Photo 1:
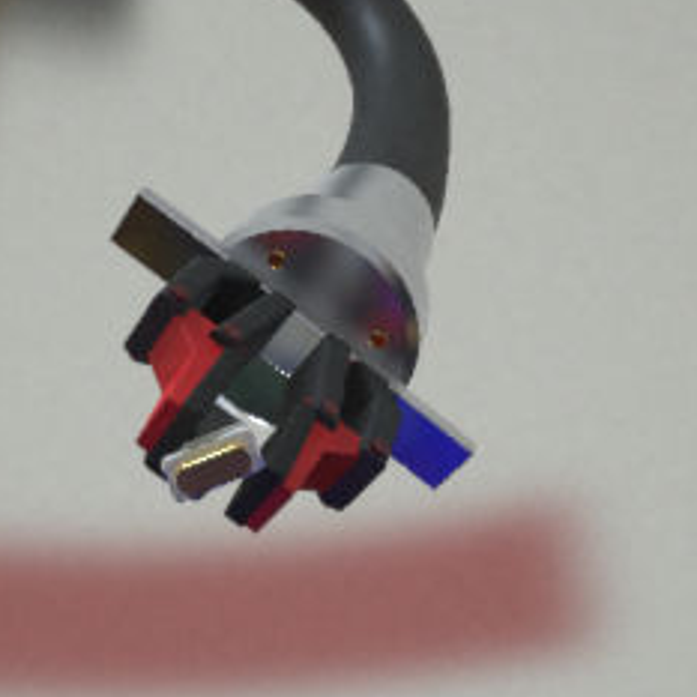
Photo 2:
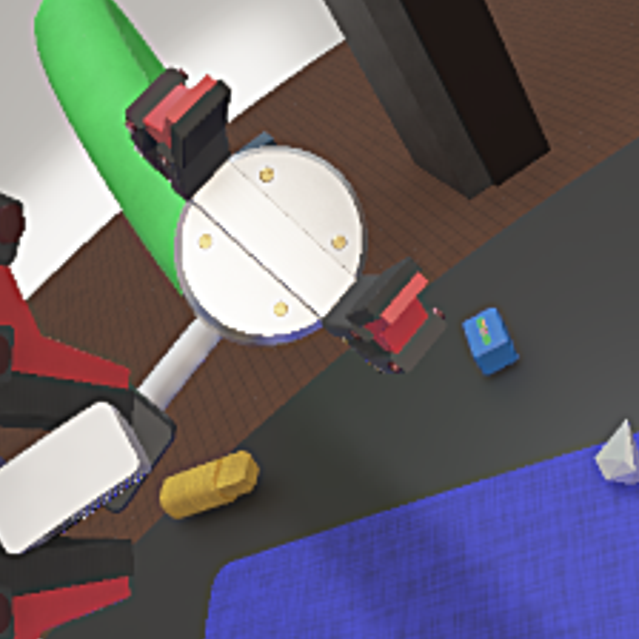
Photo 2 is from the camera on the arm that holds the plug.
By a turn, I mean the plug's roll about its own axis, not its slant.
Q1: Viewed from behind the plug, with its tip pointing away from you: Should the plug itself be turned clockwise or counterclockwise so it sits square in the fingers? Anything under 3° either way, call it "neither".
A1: clockwise
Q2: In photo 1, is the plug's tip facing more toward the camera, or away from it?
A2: toward
